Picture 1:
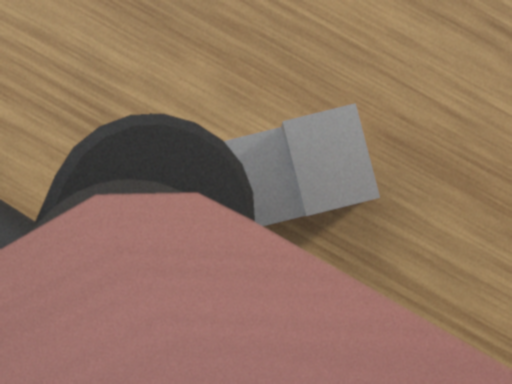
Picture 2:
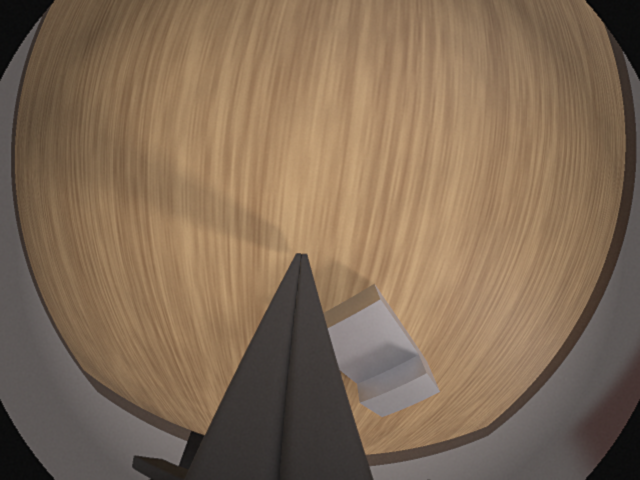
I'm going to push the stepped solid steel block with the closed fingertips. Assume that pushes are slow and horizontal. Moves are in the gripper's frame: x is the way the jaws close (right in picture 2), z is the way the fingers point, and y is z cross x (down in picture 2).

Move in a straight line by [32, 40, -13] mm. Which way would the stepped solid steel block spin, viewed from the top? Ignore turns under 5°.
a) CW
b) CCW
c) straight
c
